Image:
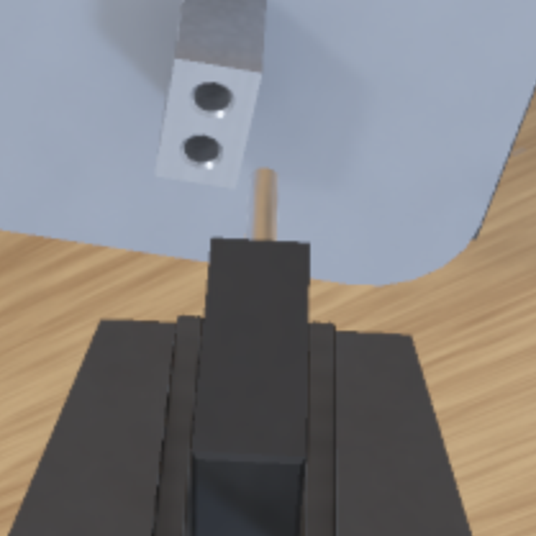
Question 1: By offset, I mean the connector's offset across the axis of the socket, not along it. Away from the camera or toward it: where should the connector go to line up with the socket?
Away from it
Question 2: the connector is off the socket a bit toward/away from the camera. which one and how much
toward, 2.4 mm
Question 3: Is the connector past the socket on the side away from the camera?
No
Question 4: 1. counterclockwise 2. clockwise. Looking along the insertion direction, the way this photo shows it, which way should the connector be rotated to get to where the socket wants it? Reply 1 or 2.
2
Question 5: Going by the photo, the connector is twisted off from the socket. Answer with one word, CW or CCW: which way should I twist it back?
CW
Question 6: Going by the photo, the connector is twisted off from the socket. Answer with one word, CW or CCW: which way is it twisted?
CCW
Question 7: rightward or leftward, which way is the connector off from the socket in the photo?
rightward
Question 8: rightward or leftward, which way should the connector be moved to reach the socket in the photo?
leftward
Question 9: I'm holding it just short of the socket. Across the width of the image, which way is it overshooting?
To the right.
